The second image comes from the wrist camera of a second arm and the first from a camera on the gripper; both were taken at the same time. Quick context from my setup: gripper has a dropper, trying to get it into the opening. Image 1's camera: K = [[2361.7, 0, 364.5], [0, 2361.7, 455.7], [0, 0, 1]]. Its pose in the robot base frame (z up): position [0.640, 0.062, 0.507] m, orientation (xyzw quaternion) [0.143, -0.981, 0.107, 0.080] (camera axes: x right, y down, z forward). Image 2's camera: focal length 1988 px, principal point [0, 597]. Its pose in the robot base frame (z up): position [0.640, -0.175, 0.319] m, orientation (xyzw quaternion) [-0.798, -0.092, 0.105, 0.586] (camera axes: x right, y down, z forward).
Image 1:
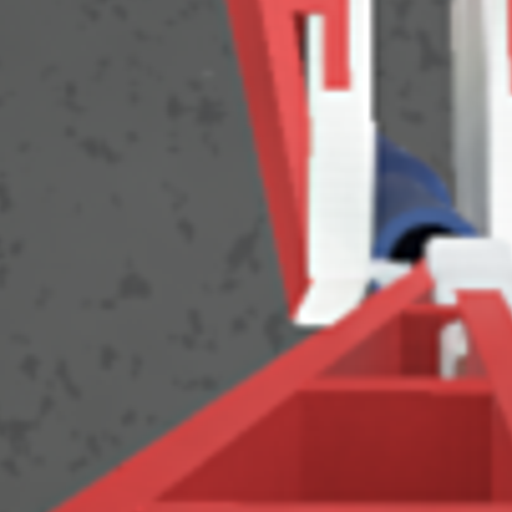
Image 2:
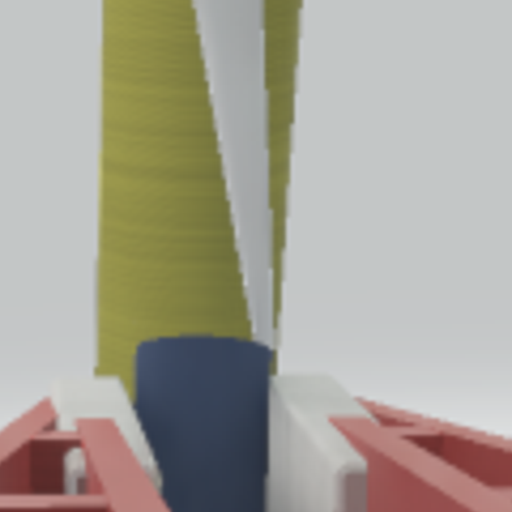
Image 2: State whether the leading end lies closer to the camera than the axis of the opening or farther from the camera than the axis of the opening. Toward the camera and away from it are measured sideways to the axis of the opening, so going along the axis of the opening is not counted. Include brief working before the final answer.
Leading end at [265, 350], opening at [203, 350]
Gap along the axis ≈ 0.3 mm
Pushed straight in, it lands at [265, 354]
Its miss has a component of 2.3 px farther from the camera
Scale that way ≈ 2.49 px/mm
Offset = 2.3 / 2.49 = 0.9 mm
So: farther

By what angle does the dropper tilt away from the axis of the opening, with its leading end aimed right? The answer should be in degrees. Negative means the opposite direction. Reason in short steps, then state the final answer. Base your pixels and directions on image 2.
Leading end at [265, 350]
20 mm back along its center line: [241, 120]
If it were straight, that would be at [274, 119]
The difference has a component of 33.1 px left
At about 11.83 px/mm, that's 33.1 / 11.83 = 2.8 mm
Its rear end leans asin(2.8 / 20) = 8° that way, so its leading end points right
So: +8
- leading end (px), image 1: [375, 268]
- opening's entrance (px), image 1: [428, 265]
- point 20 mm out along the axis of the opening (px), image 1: [450, 289]
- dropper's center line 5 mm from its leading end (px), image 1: [386, 274]
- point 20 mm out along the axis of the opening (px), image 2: [213, 118]
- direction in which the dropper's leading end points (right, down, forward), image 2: [0.09, 0.99, -0.09]
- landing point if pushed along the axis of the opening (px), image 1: [375, 267]
